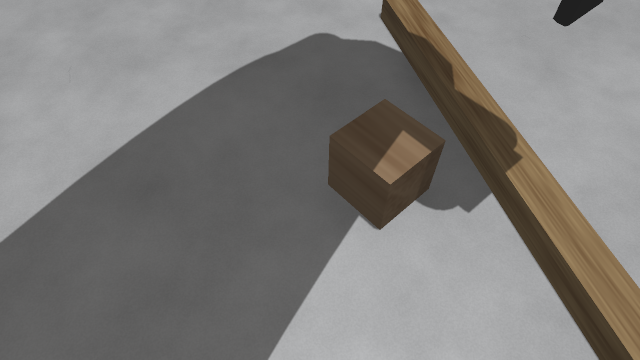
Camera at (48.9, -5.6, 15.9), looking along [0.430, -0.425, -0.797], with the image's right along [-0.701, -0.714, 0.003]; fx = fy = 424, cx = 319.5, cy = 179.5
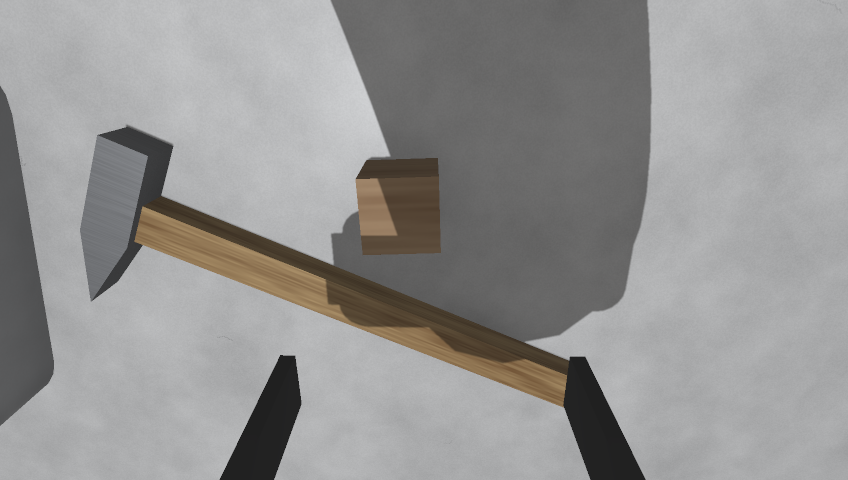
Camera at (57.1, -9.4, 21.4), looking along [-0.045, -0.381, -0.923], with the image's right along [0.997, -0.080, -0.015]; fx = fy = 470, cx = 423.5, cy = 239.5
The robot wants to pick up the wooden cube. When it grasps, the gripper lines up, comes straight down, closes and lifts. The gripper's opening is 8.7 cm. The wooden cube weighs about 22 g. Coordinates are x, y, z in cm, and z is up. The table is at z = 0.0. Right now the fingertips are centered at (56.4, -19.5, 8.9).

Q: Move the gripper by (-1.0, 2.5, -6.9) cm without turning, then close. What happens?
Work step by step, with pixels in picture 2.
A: Open fingertips: (307, 232) and (503, 232)
Their height above the table: 2.0 cm
Way in: clear.
The fingers overlap it by 1.3 cm from their tips.
Width at the pads: 3.3 cm
Once gripped, the pads press on it head-on.
Weight: about 22 g
Center of mass: (401, 204), 1.2 cm horizontally from the middle of where it's gripped
The pads can hold that.
Answer: It's held firmly, and lifts cleanly.

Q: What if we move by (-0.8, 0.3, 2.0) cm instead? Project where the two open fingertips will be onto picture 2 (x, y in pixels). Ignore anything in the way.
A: (250, 414) and (554, 415)

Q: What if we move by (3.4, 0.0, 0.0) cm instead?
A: (403, 371) and (673, 373)

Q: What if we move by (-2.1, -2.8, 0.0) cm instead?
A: (254, 446) and (502, 448)

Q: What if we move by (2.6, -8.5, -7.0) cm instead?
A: (411, 418) and (575, 419)

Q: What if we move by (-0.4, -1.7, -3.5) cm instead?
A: (319, 355) and (532, 356)

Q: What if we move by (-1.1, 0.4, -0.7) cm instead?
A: (270, 355) and (526, 356)

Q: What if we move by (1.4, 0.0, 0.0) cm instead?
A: (342, 375) and (609, 376)

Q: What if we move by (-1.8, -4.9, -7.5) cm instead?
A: (319, 361) and (487, 362)
